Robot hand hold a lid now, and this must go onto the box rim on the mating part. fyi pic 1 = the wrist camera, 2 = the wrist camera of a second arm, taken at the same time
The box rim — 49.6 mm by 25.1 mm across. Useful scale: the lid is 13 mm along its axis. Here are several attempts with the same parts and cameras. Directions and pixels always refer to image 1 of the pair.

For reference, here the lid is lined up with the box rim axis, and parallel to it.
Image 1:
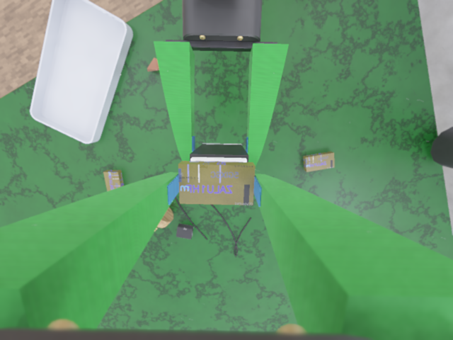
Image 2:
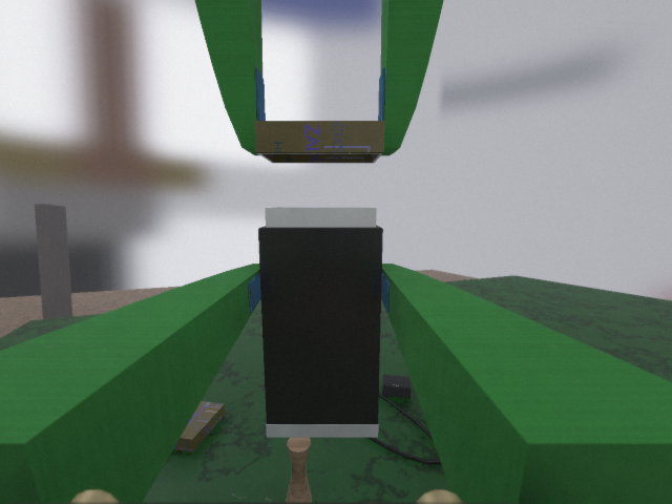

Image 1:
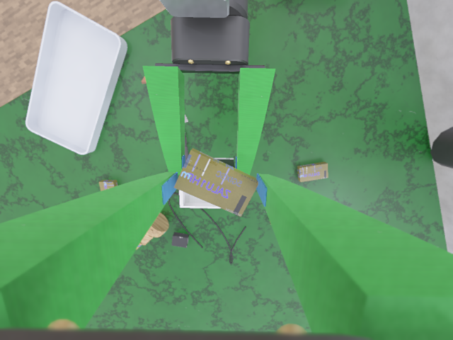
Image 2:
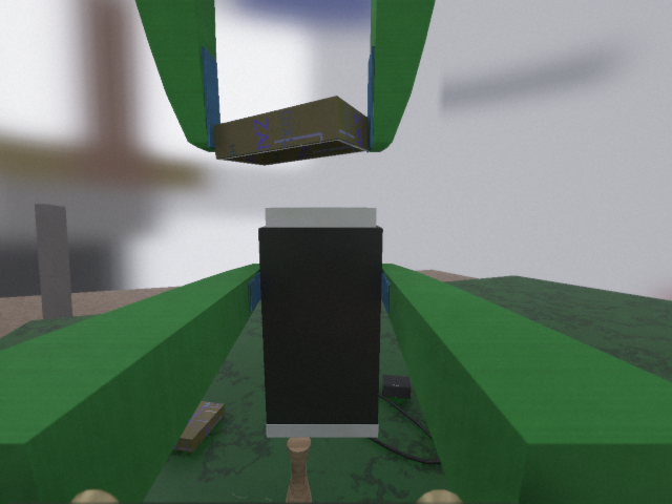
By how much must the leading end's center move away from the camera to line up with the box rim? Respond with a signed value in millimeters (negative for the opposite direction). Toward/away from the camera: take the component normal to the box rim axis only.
22.5

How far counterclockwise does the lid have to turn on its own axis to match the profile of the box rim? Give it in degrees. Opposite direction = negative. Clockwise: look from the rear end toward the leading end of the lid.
25

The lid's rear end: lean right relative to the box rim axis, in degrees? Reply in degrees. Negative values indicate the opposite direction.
3

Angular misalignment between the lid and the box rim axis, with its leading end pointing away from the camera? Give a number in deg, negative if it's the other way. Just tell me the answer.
1
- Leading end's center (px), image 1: (216, 180)
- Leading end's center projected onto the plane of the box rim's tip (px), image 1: (218, 173)
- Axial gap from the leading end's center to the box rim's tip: 21.1 mm

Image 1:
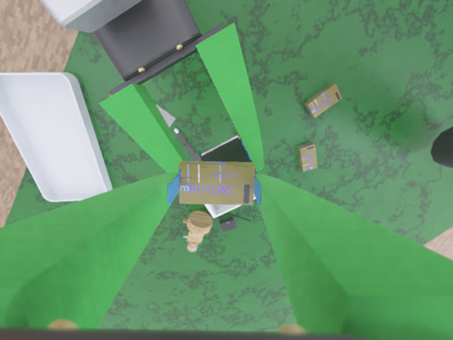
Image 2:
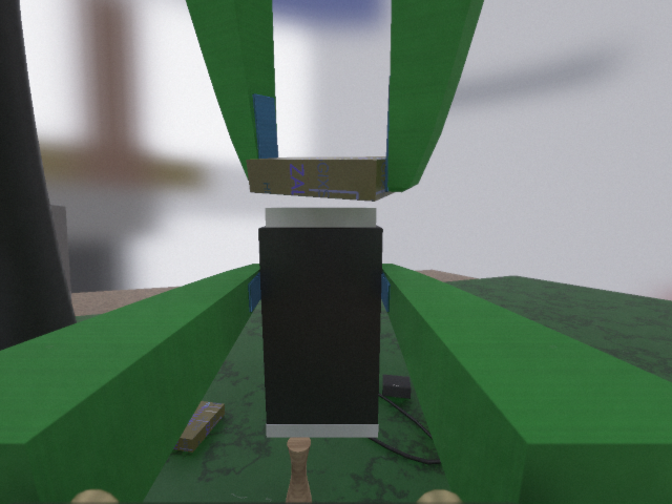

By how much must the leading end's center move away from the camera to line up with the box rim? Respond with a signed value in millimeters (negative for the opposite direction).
19.9

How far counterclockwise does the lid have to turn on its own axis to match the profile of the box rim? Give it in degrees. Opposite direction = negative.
28

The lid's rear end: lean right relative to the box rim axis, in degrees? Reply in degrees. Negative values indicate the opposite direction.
-3

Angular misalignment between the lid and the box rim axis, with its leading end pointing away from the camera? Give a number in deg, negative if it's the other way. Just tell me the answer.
10
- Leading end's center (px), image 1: (217, 180)
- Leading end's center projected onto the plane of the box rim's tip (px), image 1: (217, 176)
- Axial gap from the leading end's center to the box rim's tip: 6.8 mm

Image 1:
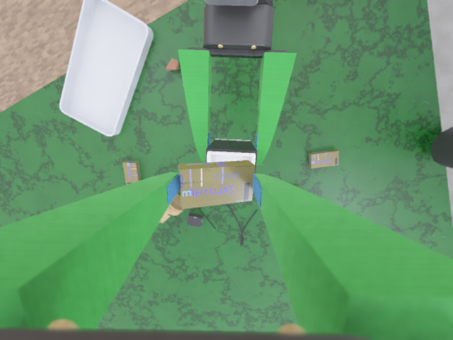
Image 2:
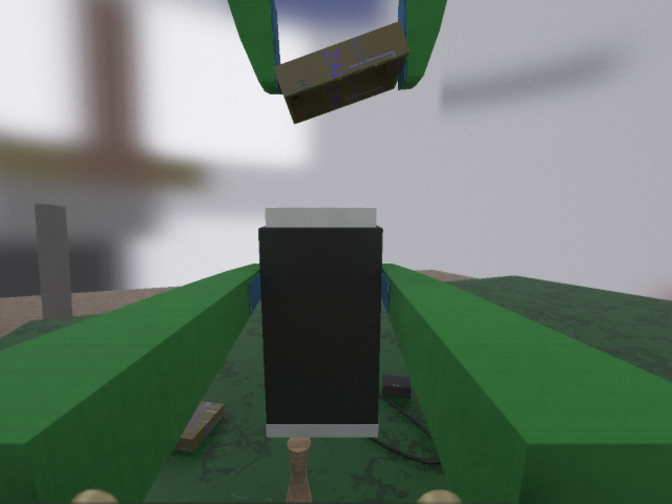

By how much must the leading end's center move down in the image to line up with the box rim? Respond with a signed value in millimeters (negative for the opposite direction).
0.7

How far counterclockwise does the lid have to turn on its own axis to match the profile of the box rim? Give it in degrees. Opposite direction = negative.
-1

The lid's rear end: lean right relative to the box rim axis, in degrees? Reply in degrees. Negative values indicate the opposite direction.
19

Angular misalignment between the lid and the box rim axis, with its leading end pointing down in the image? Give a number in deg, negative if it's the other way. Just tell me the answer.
-6
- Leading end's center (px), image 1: (214, 179)
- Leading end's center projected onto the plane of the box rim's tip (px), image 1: (220, 164)
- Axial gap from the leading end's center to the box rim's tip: 51.9 mm
